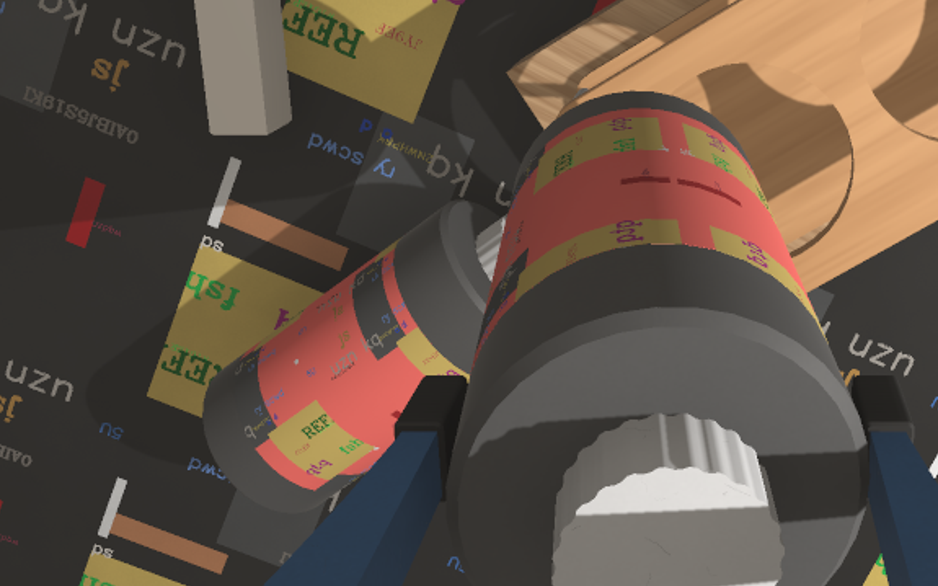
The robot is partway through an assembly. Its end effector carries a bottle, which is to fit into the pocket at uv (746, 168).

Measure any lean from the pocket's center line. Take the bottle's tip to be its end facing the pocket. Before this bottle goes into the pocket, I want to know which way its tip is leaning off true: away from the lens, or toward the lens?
Toward the lens

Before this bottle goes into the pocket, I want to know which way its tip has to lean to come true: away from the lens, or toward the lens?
Away from the lens

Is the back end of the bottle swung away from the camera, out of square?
Yes

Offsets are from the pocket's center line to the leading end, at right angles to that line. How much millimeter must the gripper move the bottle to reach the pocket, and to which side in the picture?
30.5 mm to the right

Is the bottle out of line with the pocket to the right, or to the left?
left

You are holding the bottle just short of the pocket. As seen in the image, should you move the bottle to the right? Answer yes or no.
Yes

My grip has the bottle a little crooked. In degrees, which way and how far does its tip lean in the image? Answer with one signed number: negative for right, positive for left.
7.3°
